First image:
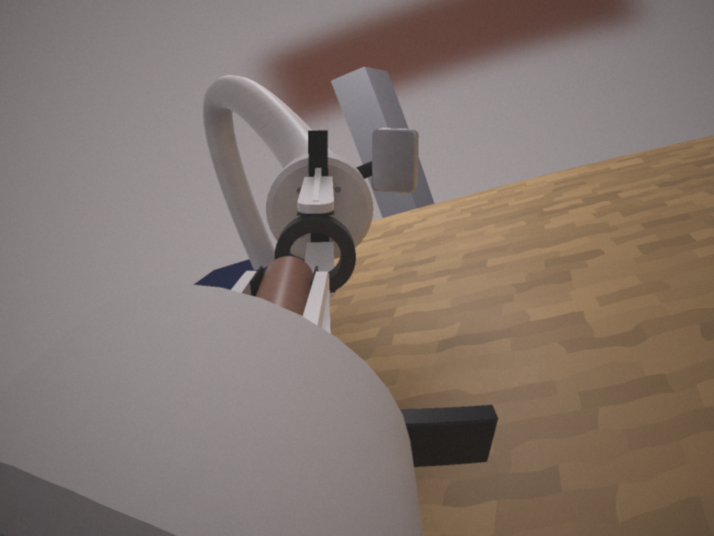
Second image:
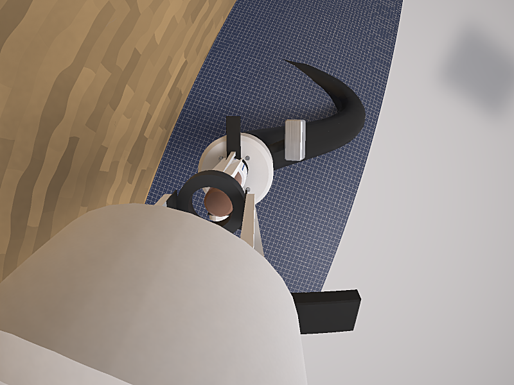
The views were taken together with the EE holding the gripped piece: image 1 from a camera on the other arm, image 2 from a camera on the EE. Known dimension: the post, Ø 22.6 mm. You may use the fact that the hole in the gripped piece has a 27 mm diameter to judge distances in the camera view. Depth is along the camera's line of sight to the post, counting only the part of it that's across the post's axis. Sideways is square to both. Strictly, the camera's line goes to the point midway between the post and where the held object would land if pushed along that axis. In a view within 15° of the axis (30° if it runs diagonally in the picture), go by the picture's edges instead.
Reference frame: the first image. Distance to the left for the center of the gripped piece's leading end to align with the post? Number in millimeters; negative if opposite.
10.6

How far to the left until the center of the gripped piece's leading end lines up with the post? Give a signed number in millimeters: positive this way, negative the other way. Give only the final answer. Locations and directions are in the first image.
10.6

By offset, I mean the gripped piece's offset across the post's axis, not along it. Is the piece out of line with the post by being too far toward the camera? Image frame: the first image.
Yes

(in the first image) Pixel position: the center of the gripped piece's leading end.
(315, 258)

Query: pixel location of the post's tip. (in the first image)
(289, 278)

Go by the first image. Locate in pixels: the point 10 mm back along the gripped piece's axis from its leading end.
(315, 252)

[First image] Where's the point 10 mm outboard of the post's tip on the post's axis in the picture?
(291, 271)

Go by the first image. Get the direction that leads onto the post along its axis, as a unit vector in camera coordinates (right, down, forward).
[0.08, 0.33, -0.94]

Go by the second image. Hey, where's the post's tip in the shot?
(218, 203)

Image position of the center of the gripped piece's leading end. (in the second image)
(212, 202)

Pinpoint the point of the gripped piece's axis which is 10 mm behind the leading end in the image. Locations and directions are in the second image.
(210, 208)

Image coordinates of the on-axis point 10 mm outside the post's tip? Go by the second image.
(216, 209)

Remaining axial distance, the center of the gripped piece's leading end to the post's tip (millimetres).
25.0 mm

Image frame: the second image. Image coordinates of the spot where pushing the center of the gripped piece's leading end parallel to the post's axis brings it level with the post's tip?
(219, 189)

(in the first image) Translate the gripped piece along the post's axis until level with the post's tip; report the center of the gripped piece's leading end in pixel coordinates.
(313, 275)

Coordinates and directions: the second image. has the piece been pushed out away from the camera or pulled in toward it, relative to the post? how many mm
pulled in toward the camera, 10.4 mm

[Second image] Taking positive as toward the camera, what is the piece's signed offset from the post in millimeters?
+10.4 mm
